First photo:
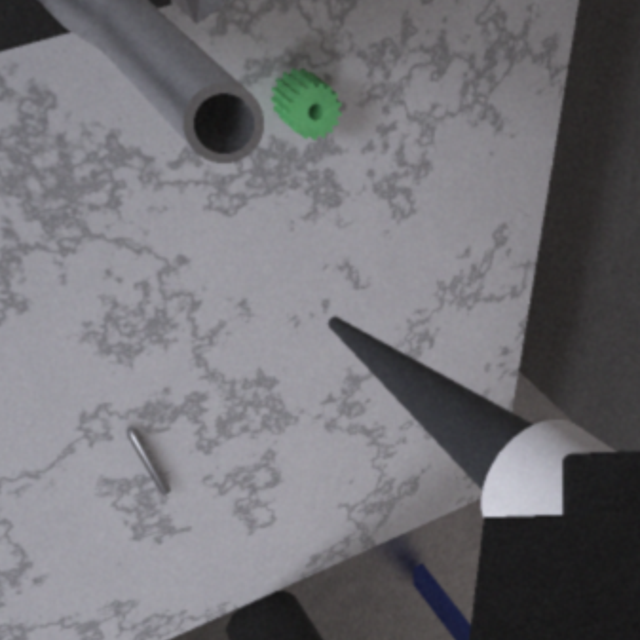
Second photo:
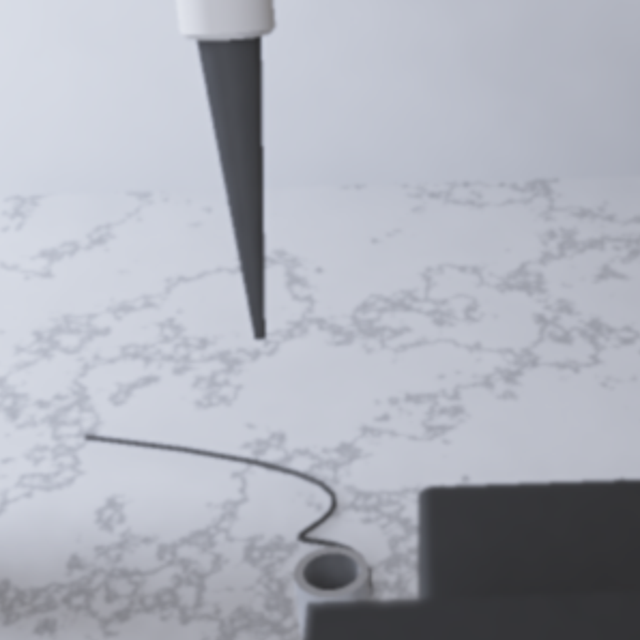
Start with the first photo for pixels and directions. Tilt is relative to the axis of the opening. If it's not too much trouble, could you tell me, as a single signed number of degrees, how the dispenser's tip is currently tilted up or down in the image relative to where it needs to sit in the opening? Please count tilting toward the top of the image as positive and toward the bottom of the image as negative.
-12°
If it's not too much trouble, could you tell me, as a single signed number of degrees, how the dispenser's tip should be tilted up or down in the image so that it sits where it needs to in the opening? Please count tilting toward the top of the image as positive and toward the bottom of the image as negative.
+12°
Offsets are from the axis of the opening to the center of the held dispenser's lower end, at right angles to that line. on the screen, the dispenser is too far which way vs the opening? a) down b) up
a
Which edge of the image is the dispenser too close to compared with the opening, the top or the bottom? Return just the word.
bottom
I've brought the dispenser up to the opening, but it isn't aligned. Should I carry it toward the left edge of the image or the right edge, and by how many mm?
The right edge, 10 mm
